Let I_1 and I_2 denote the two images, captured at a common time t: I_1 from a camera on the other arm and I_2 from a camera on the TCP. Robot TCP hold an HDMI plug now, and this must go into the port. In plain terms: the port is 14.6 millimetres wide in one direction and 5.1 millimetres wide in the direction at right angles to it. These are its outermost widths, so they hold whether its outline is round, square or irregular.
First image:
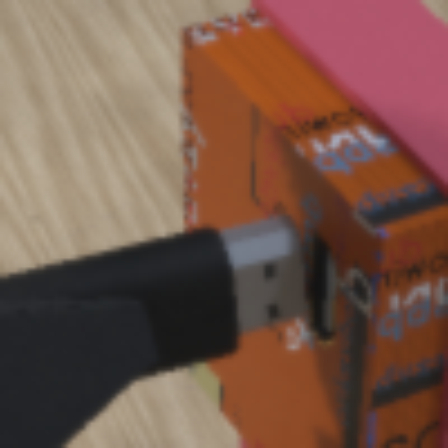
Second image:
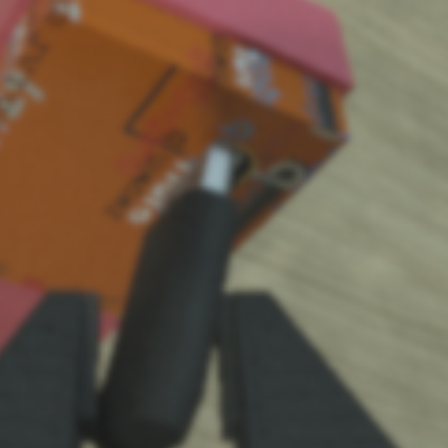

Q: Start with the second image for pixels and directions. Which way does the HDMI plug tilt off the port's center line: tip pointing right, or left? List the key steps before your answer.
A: Tip at (201, 175)
30 mm back along its center line: (159, 354)
If it were straight, that would be at (210, 360)
The difference has a component of 50.3 px left
At about 8.43 px/mm, that's 50.3 / 8.43 = 6.0 mm
Its tail end leans asin(6.0 / 30) = 12° that way, so its tip points right
Answer: Right
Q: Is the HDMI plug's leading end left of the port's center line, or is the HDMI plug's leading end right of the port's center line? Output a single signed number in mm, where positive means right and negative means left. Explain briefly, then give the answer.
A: Tip at (201, 175), port at (219, 182)
Gap along the axis ≈ 1.1 mm
Pushed straight in, it lands at (201, 169)
Its miss has a component of 16.9 px left
Scale that way ≈ 7.01 px/mm
Offset = 16.9 / 7.01 = 2.4 mm
Answer: -2.4
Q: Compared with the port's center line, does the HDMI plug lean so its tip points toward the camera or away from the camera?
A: Away
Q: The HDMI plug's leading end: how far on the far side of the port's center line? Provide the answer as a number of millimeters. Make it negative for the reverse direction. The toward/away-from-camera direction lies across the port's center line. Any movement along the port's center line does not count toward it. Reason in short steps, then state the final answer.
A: The second image: tip at (201, 175), port at (219, 182)
The first image: tip at (300, 271), port at (323, 293)
Let g be the gap along the axis, d the offset away from the second image's camera, and s the offset to the right in the second image
s ≈ -2.4 mm
In the second image it looks -1.2 mm out along the axis: 0.75 g + 0.66 d + 0.01 s = -1.2
In the first image it looks -3.4 mm across the axis (down is positive): 0.99 d + 0.17 s = -3.4
Solving: g = 1.1 mm, d = -3.0 mm
Answer: -3.0
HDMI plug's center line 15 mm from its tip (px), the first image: (176, 302)
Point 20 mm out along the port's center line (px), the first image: (169, 345)
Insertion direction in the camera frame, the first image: [0.80, -0.32, 0.51]
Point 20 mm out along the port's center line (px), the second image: (226, 297)
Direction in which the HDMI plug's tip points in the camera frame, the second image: [0.20, -0.63, 0.75]
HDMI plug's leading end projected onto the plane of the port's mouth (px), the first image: (307, 268)
